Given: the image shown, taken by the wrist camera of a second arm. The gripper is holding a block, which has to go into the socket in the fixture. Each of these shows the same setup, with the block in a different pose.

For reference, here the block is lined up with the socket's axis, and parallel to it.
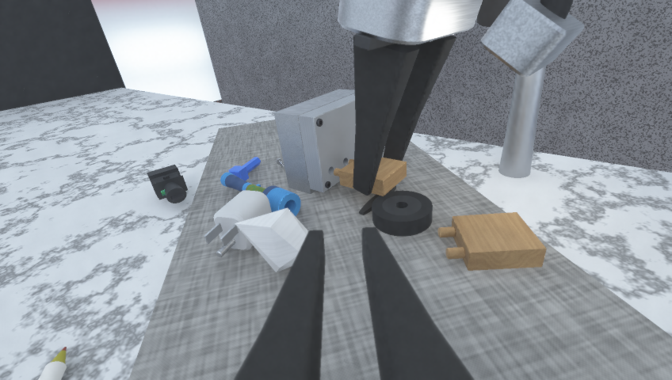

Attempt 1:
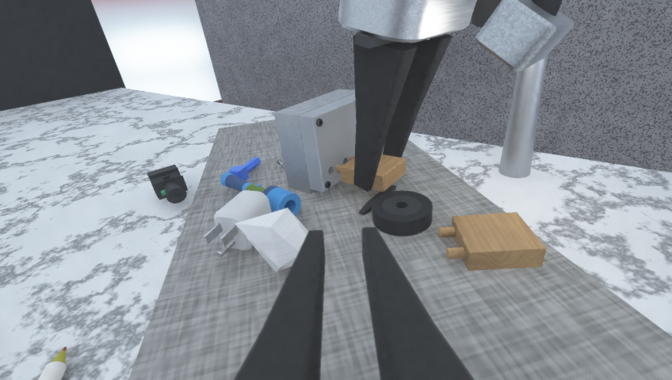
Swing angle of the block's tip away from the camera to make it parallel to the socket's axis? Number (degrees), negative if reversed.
0
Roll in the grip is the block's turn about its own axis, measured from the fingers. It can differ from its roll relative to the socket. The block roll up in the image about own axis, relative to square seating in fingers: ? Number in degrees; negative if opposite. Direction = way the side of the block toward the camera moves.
0
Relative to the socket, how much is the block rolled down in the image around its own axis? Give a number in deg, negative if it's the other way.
0
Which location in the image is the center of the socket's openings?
(338, 166)

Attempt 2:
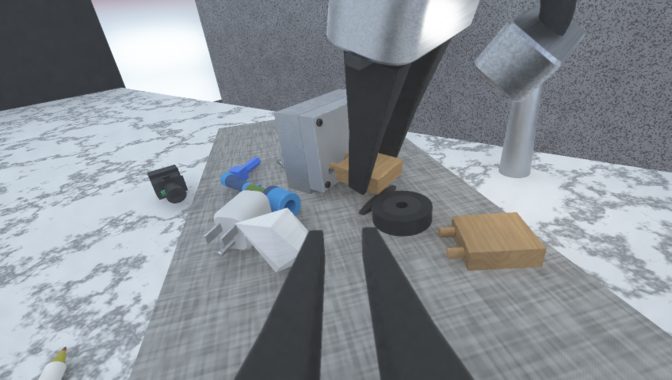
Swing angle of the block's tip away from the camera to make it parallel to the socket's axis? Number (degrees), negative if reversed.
2
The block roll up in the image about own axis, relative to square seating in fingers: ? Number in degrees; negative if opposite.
4
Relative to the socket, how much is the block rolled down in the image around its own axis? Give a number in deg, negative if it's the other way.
3
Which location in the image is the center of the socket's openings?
(338, 166)

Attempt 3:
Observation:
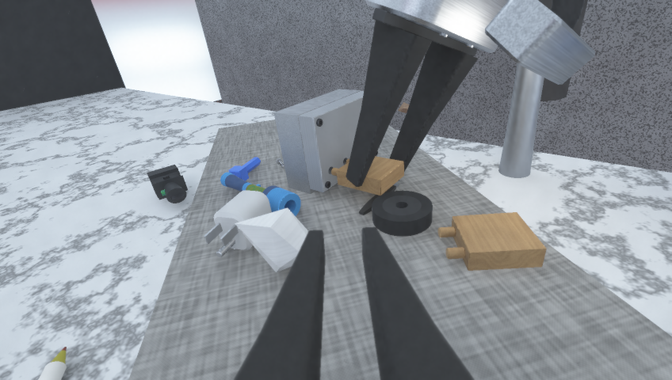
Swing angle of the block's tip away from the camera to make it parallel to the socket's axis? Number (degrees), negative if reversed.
0
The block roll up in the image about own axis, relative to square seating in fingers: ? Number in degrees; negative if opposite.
-17
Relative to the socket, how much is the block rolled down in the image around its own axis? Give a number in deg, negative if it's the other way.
0
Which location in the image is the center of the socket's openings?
(338, 166)

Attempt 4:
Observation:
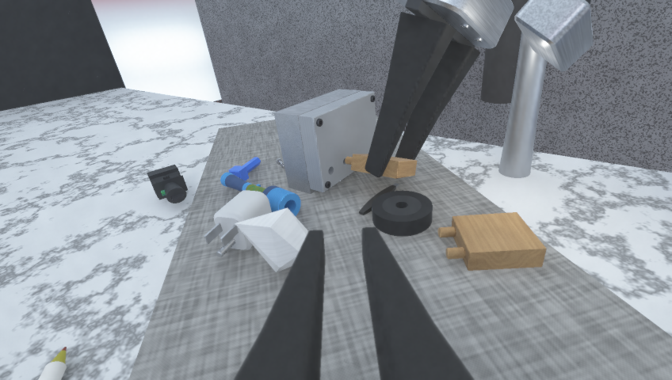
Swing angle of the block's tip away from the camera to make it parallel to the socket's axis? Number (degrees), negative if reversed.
2
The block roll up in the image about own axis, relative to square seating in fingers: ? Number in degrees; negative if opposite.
1
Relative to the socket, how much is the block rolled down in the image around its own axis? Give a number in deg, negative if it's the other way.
-21
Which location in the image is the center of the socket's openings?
(338, 166)
